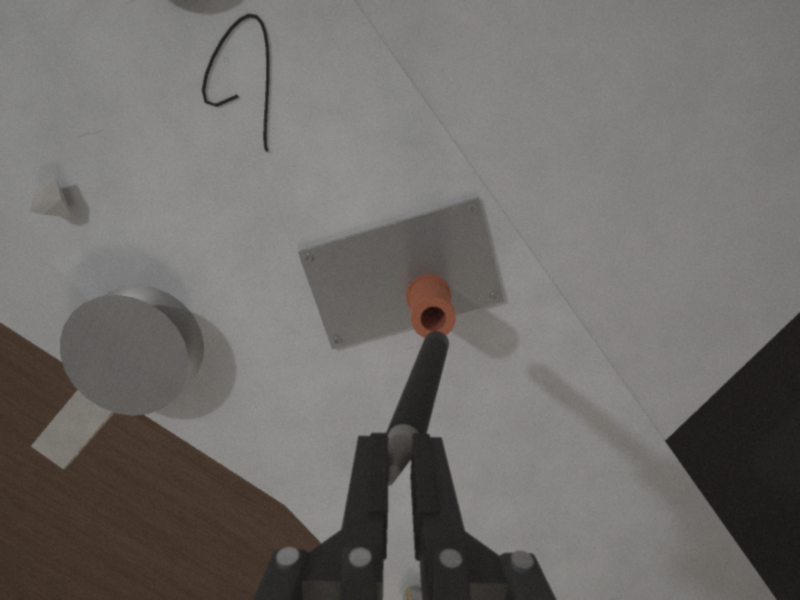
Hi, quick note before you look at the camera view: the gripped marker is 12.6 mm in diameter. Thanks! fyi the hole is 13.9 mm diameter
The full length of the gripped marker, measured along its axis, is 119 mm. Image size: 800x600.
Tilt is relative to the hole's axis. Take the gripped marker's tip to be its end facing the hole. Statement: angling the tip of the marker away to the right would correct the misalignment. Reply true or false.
false

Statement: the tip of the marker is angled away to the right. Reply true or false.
true

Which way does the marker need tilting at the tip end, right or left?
Left

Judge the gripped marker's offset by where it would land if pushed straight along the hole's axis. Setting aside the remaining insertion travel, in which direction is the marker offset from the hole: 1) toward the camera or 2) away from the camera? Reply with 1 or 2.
2

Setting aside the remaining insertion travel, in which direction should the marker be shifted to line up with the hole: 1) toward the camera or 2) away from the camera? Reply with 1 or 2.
1

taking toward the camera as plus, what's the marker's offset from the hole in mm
-3.8 mm

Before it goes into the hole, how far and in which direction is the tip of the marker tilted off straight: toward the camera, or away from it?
3° away from the camera

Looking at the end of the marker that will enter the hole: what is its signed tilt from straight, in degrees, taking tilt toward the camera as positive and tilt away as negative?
-3°

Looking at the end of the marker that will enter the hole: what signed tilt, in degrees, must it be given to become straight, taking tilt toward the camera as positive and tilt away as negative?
3°
